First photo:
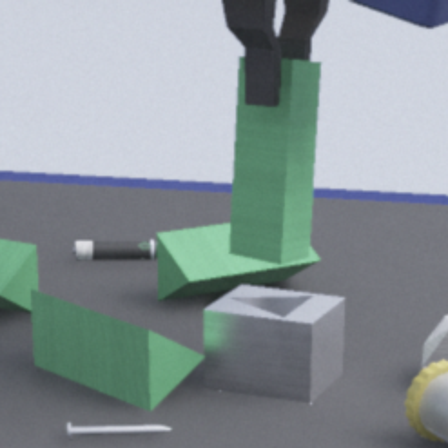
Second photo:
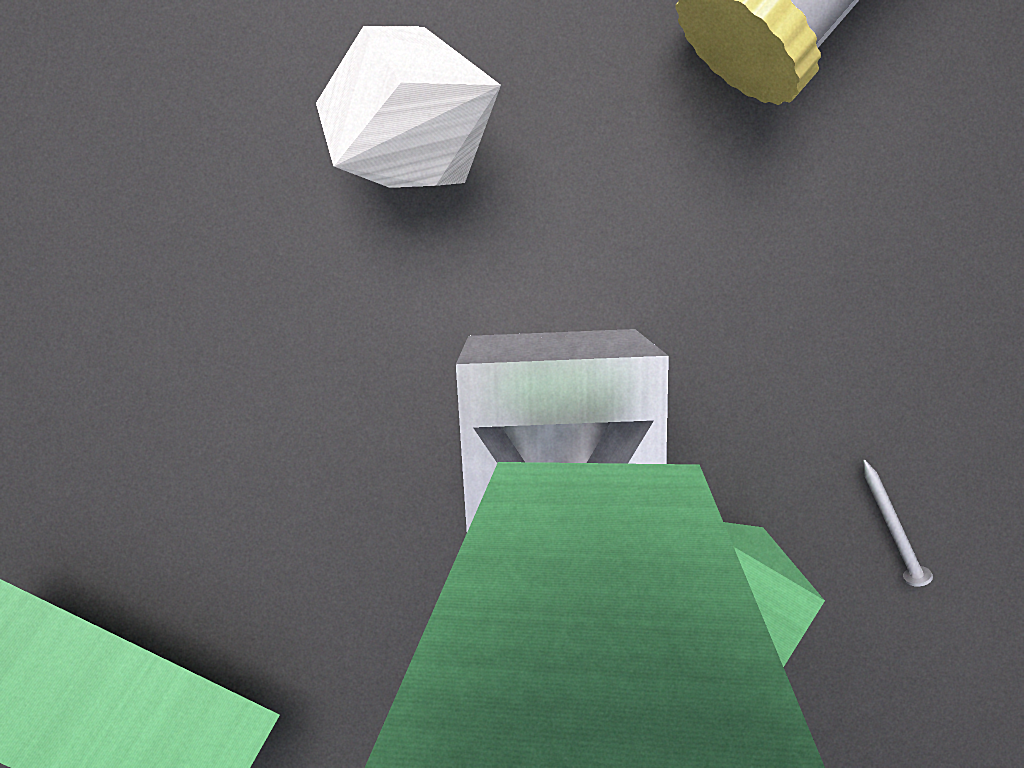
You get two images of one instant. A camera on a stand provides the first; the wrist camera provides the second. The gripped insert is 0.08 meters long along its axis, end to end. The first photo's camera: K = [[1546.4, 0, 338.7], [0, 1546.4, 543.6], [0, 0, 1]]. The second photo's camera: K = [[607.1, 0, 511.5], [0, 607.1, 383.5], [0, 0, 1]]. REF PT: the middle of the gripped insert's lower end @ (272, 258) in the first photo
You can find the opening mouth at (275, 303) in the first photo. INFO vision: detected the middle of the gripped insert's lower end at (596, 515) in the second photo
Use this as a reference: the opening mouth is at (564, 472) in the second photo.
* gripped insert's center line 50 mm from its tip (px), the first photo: (280, 135)
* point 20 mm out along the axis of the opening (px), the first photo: (276, 257)
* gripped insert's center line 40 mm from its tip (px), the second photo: (594, 676)
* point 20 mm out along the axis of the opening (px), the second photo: (573, 516)
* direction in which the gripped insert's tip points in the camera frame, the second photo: [0.14, -0.25, 0.96]
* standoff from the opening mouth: 20 mm
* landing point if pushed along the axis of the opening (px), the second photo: (583, 472)
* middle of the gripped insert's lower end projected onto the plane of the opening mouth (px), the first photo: (272, 306)
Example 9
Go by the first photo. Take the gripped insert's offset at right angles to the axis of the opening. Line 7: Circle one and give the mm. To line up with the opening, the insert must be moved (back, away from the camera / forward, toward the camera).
Back, away from the camera, 4 mm
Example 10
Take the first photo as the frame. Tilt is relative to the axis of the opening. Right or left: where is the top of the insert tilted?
right
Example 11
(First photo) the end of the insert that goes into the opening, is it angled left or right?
left
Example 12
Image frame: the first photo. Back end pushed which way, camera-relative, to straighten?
Toward the camera.
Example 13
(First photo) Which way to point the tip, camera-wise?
Away from the camera.
